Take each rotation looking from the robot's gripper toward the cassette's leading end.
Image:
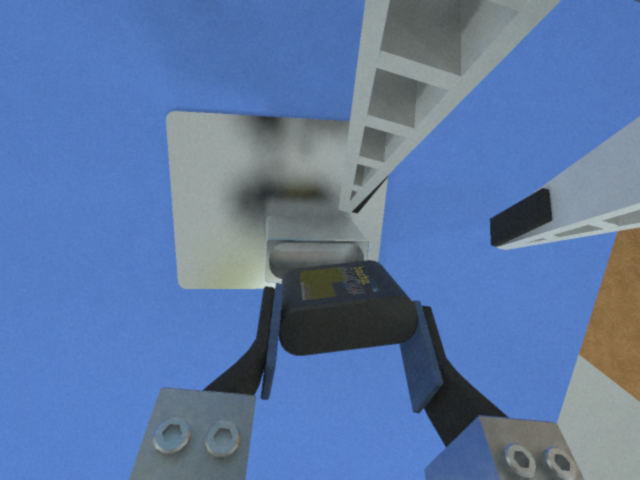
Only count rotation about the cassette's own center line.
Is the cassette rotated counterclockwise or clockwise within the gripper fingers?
Counterclockwise
